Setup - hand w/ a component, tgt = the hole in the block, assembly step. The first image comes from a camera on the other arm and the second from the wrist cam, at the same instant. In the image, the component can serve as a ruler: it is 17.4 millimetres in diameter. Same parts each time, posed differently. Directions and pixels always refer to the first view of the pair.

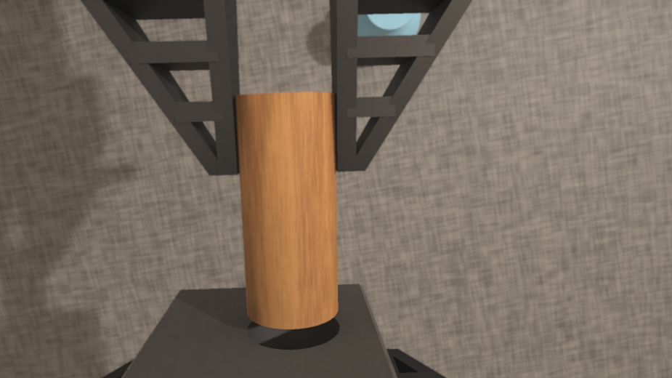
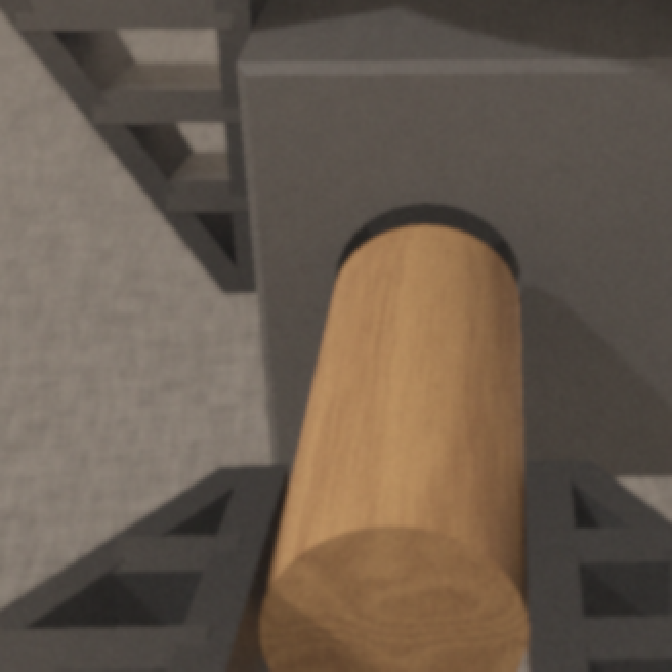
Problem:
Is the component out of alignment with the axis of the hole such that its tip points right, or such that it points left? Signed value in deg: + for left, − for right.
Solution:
0
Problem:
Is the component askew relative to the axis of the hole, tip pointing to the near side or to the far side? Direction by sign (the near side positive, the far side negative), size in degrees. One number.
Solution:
0
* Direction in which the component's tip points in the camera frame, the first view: [0.03, 0.98, 0.20]

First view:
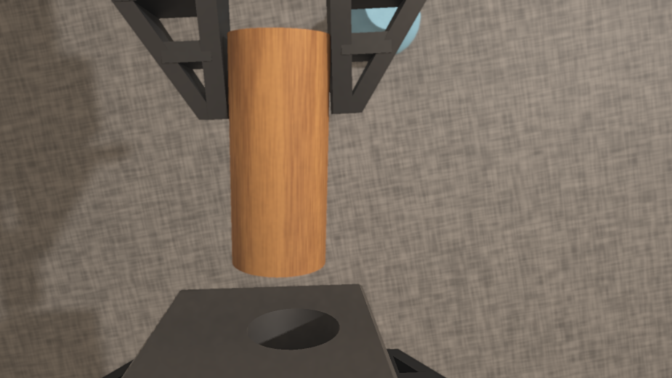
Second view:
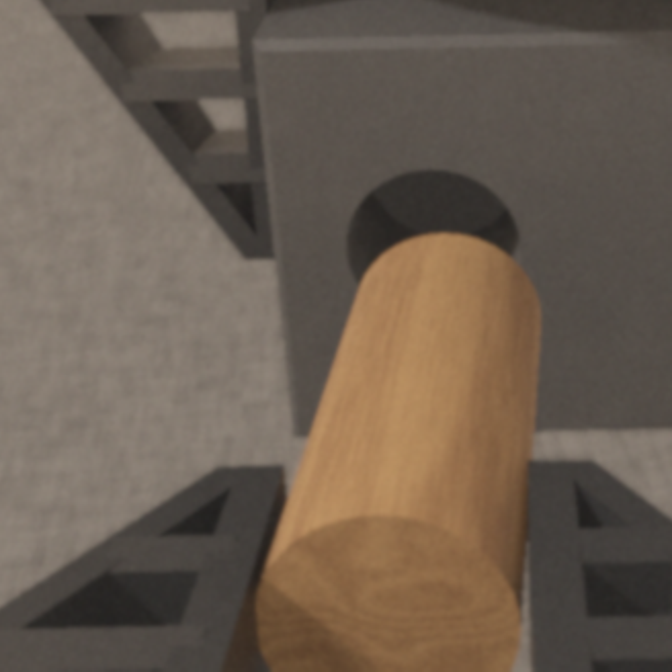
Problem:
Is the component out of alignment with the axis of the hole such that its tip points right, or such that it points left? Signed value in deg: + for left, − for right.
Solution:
+2
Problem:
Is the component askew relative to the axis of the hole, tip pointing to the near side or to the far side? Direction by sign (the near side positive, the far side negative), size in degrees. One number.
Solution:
-2
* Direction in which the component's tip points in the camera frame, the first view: [-0.02, 0.97, 0.22]

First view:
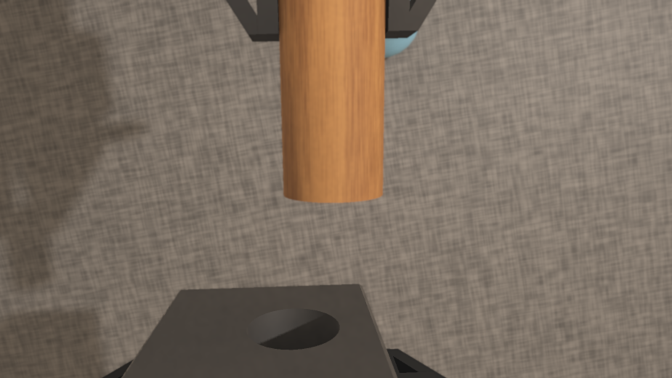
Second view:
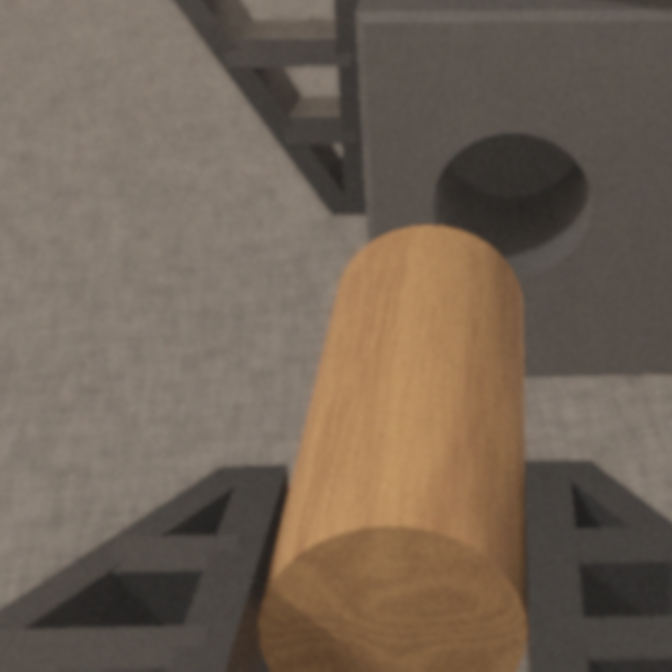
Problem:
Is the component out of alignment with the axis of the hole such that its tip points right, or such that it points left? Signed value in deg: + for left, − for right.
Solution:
+1
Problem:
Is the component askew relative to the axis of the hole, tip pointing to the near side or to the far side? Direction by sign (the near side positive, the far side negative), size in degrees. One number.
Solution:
0
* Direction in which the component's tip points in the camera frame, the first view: [0.02, 0.98, 0.20]

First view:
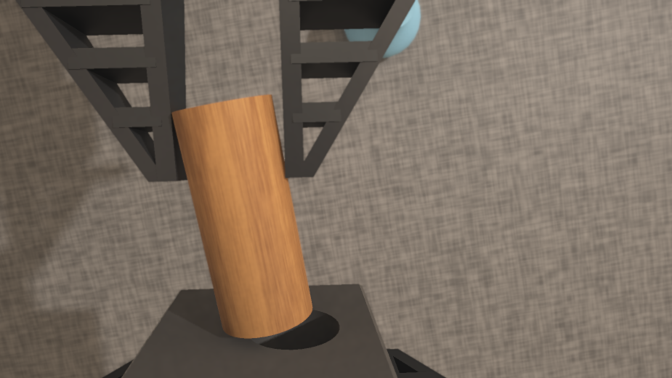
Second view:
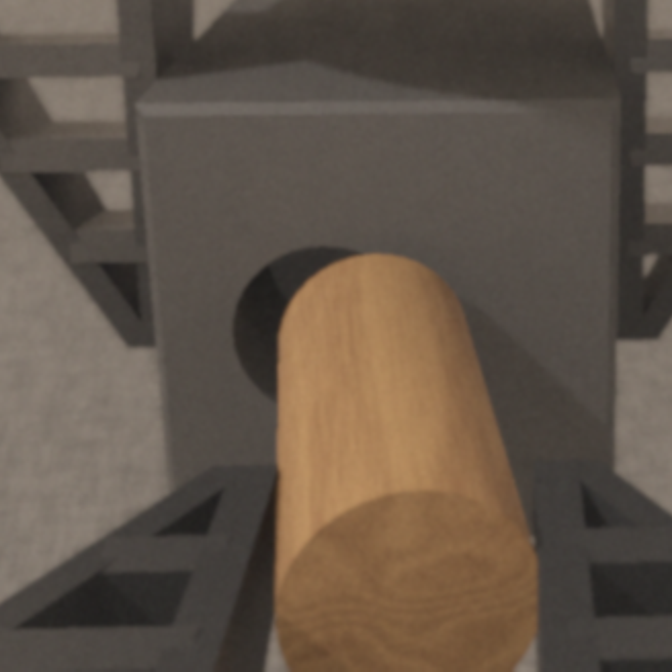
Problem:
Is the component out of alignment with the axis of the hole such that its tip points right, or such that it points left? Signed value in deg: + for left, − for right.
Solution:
-9
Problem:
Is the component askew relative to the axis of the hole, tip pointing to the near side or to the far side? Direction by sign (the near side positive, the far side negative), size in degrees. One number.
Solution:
0
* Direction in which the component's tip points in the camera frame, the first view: [0.18, 0.96, 0.21]

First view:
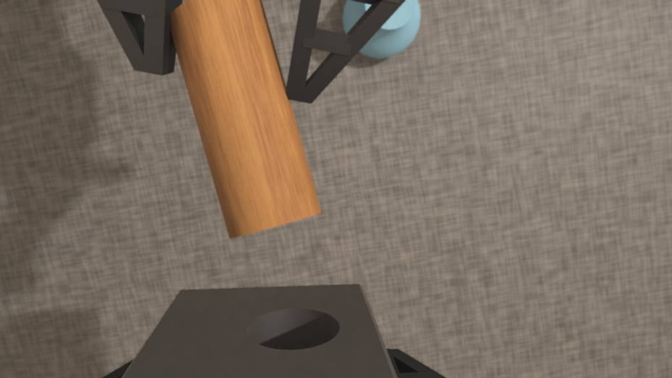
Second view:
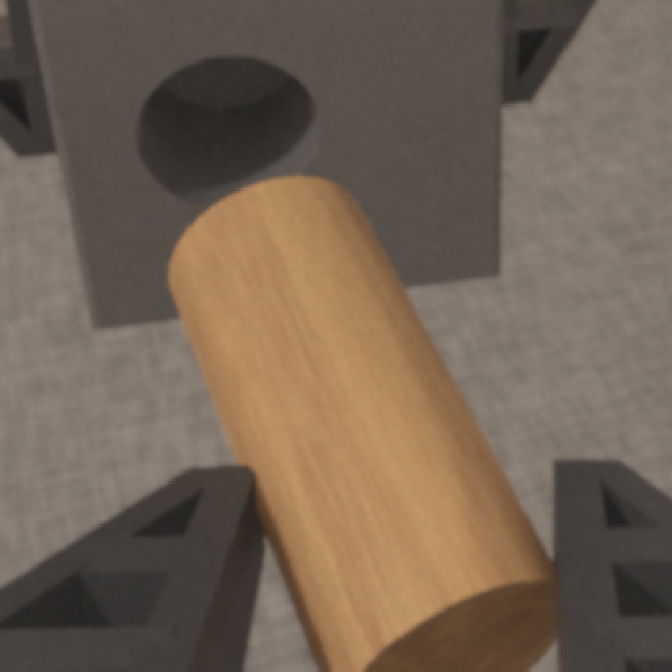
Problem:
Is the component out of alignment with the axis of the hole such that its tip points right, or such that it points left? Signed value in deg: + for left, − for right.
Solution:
-14
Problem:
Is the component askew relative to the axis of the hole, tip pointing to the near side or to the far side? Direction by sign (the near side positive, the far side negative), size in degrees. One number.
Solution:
+12
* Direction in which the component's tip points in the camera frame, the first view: [0.27, 0.96, 0.01]
